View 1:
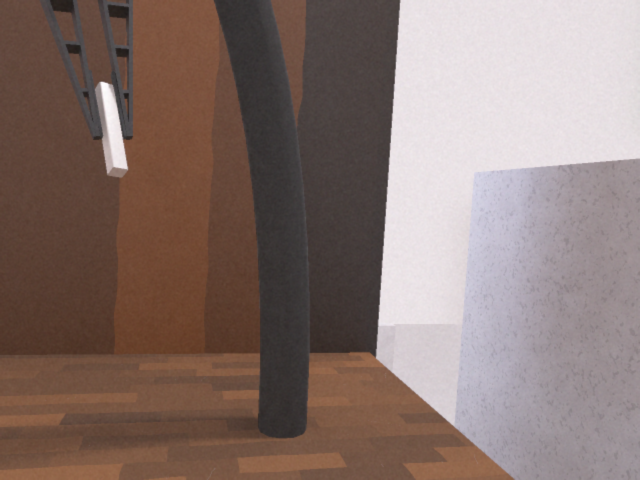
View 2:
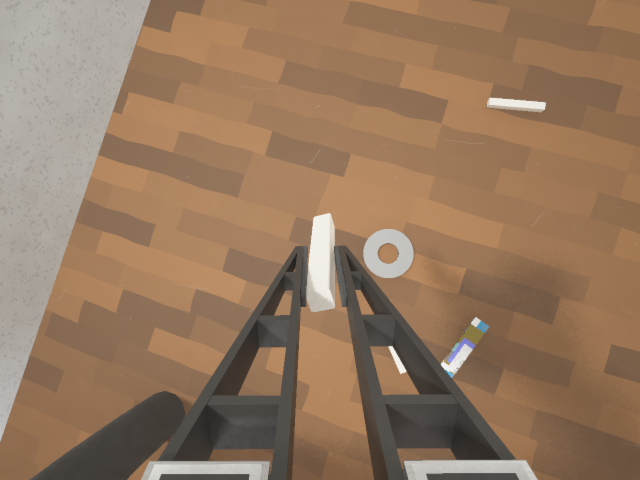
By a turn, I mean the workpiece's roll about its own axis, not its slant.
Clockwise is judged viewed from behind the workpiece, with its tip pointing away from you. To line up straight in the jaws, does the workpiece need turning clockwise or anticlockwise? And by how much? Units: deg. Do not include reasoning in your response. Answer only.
16° clockwise

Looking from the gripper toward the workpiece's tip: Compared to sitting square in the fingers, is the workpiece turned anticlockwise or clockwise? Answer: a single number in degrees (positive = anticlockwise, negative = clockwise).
+16

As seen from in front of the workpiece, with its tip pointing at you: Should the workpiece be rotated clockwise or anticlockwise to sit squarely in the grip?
anticlockwise

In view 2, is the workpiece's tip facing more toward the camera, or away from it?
away

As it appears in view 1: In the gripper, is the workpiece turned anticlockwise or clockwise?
clockwise
